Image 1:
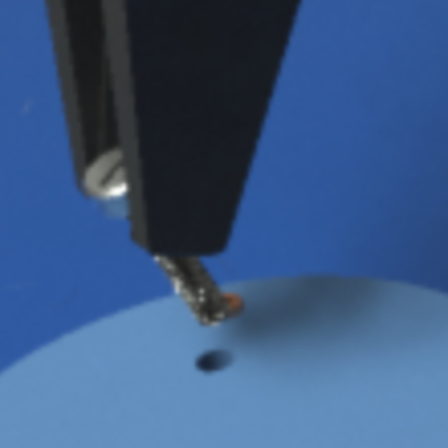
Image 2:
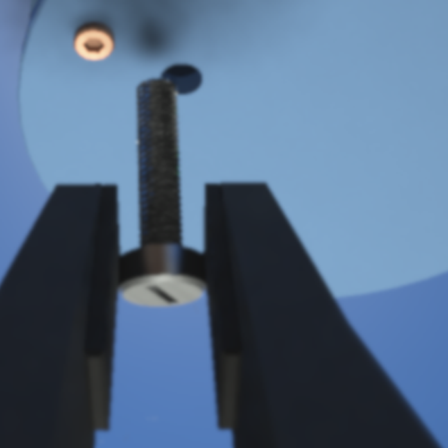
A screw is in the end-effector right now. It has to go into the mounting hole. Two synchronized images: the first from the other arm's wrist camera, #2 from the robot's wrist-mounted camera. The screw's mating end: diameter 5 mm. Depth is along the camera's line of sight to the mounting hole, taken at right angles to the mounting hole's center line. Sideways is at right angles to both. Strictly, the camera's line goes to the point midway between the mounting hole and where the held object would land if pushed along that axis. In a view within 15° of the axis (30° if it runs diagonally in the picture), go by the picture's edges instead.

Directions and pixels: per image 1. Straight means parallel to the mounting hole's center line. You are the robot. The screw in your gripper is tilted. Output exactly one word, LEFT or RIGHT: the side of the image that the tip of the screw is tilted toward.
RIGHT

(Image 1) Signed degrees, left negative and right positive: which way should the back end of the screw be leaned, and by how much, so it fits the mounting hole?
+14°

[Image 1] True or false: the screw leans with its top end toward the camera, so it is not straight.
True

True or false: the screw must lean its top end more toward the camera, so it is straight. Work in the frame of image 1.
False

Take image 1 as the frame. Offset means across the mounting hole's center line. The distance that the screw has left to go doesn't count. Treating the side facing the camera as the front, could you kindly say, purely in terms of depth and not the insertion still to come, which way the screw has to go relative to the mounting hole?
Toward the front

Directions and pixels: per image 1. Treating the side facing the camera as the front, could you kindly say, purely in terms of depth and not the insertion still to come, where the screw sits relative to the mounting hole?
Behind it

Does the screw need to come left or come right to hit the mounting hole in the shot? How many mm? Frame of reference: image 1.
Left, 2 mm

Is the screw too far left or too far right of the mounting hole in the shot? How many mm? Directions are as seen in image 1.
Right, 2 mm
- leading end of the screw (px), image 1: [215, 314]
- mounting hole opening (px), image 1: [215, 360]
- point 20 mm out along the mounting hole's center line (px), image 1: [175, 232]
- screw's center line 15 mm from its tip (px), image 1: [159, 232]
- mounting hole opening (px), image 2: [181, 79]
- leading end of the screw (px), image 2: [156, 88]
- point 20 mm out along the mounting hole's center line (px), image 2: [185, 201]
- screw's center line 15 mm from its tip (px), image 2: [159, 202]
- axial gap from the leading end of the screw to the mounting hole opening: 5 mm
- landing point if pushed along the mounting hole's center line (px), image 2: [156, 62]
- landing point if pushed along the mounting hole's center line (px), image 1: [223, 343]

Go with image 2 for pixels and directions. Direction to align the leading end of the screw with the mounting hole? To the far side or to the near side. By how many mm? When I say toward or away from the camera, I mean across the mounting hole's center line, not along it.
3 mm to the far side

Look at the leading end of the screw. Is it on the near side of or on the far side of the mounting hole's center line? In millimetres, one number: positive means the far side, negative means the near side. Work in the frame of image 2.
-3
